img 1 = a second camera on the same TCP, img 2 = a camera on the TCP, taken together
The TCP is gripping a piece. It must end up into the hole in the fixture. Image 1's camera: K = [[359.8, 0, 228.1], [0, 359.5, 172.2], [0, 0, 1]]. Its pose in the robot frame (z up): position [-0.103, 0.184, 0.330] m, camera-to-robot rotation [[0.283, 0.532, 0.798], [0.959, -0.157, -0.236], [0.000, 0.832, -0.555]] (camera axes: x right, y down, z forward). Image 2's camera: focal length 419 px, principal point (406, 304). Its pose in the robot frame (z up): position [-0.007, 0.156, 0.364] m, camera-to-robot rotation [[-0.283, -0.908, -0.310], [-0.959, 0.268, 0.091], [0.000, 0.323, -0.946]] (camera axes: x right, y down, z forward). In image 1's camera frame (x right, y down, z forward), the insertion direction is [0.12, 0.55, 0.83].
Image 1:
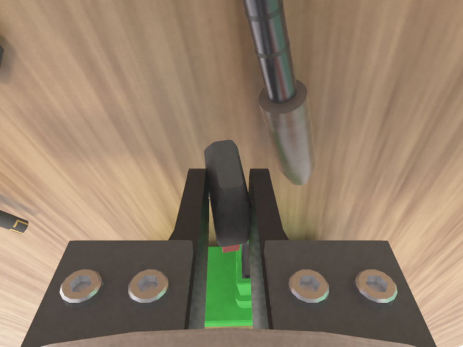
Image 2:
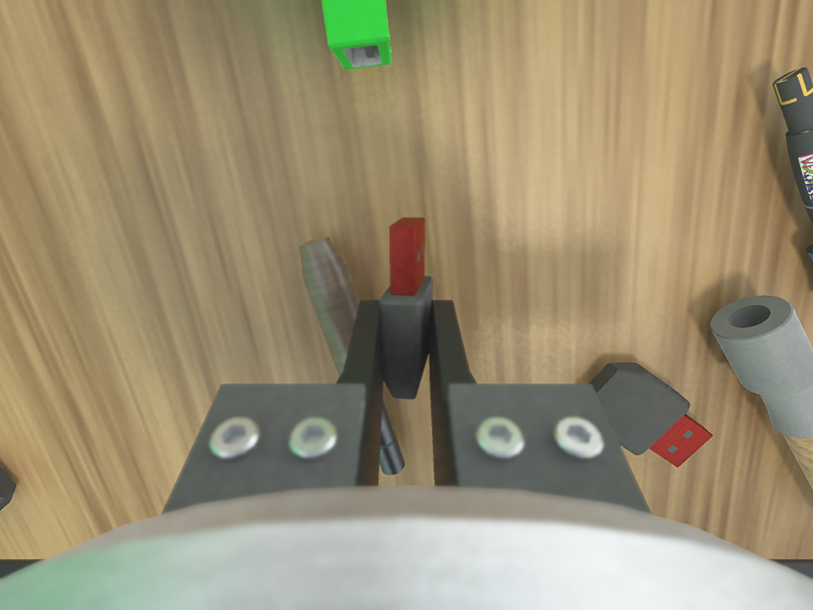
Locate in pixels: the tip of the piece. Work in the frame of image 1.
(227, 231)
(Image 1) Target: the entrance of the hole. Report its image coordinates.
(249, 259)
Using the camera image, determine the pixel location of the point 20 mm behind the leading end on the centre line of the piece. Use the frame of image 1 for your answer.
(227, 194)
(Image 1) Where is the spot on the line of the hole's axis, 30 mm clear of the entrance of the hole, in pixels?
(241, 219)
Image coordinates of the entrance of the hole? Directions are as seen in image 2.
(364, 57)
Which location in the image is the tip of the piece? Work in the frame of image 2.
(408, 221)
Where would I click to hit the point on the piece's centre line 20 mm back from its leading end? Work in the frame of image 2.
(408, 326)
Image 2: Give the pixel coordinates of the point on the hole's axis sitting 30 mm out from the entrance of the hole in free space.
(388, 242)
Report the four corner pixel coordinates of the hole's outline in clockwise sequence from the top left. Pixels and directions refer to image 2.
(342, 49), (377, 44), (381, 63), (353, 67)
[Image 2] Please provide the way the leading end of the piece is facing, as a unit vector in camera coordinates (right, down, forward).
[0.00, -0.95, -0.32]
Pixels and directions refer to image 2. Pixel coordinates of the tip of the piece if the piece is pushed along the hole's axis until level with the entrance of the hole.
(389, 51)
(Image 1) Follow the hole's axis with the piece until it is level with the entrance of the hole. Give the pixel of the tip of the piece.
(236, 264)
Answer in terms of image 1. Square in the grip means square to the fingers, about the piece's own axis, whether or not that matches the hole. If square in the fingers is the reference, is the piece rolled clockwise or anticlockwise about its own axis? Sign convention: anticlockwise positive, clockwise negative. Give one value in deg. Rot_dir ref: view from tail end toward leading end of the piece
10
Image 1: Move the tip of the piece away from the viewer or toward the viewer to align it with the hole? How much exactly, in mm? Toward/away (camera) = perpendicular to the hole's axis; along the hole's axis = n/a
Away, 0.5 mm
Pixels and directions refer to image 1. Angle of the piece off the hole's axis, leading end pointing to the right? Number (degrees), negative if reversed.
-6
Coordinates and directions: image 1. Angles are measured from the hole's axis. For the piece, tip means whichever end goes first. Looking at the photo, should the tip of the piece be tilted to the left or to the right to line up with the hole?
To the right.
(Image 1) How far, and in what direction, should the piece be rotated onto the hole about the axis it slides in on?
10 degrees clockwise
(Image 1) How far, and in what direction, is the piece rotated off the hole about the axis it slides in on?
10 degrees counterclockwise
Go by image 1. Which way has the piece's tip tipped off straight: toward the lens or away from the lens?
Away from the lens, by 2°.
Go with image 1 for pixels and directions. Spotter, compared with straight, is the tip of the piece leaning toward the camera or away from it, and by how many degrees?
Away from the camera, 2°
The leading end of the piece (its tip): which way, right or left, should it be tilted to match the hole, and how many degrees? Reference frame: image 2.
Left, 7°
